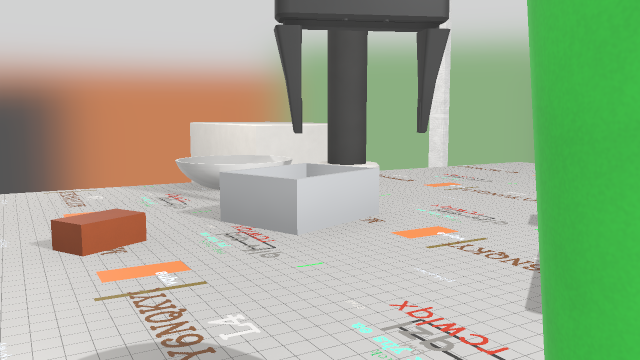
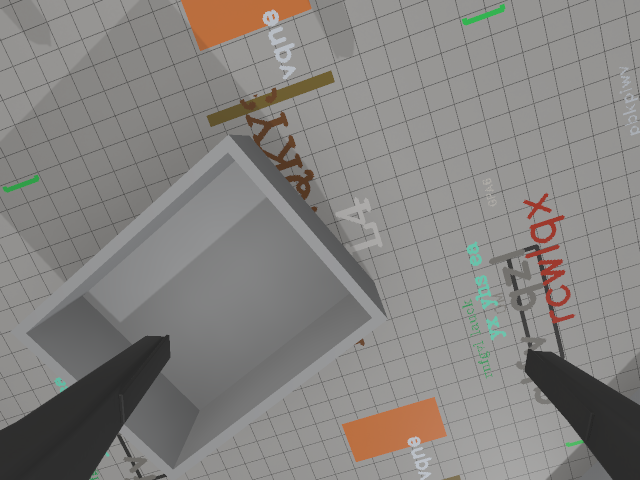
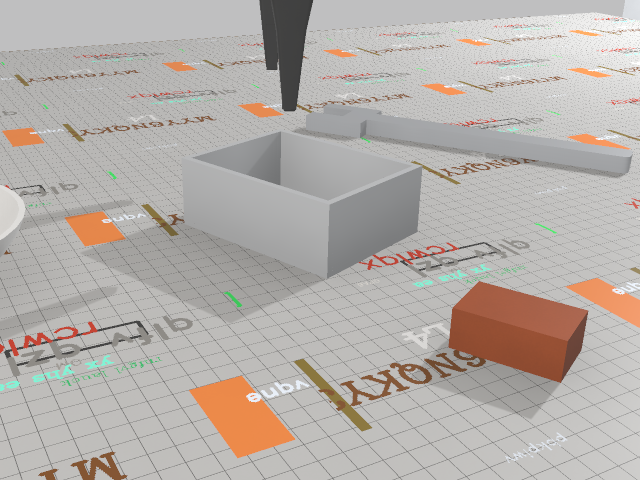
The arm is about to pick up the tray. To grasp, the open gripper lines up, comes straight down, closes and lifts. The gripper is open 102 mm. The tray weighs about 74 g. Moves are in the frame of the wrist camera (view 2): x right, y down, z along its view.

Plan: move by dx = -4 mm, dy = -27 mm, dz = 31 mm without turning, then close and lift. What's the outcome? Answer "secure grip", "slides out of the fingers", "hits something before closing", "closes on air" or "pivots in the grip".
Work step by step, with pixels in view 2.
Open fingertips: (190, 248) and (473, 260)
Their height above the table: 35 mm
Way in: clear.
The fingers overlap it by 6 mm from their tips.
Width at the pads: 11 mm
Once gripped, the pads press on it head-on.
Weight: about 74 g
Center of mass: (215, 299), 53 mm horizontally from the middle of where it's gripped
The pads can hold that.
Answer: secure grip
